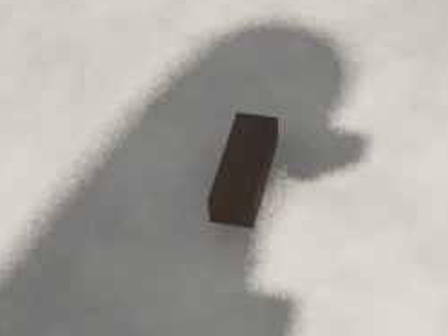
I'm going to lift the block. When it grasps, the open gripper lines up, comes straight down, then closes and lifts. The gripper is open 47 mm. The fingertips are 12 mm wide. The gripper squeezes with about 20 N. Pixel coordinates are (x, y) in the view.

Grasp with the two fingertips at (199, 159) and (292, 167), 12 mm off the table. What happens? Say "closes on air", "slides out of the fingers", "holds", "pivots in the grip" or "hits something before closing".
holds
